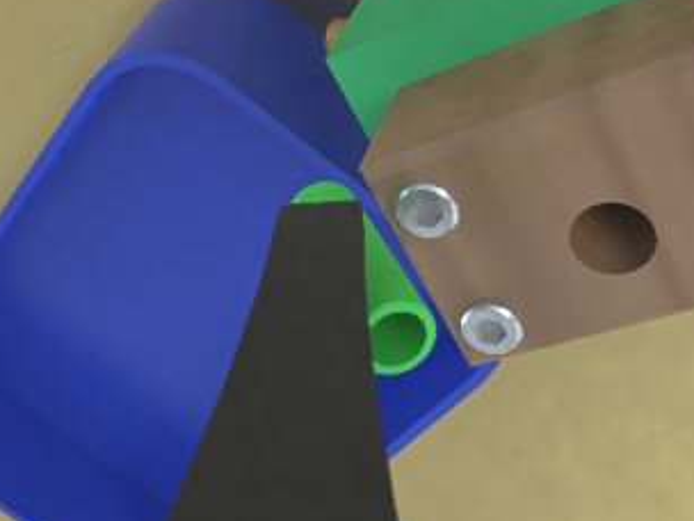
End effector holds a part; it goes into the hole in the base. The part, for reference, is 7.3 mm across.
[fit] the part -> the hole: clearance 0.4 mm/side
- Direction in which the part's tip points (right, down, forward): [-0.22, -0.52, 0.82]
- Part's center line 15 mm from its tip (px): (365, 287)
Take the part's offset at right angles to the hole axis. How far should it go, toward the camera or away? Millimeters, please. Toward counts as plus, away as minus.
+7.0 mm
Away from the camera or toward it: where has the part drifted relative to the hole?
Away from it
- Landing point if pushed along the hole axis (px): (327, 204)
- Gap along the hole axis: 0.20 cm
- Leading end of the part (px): (322, 215)
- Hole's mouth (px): (612, 239)
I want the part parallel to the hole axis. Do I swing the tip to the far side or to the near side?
Near side
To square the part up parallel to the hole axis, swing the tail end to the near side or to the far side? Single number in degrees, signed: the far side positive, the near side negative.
15
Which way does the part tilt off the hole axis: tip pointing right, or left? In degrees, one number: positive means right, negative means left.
-28
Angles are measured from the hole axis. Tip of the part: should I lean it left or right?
Right.
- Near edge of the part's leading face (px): (328, 181)
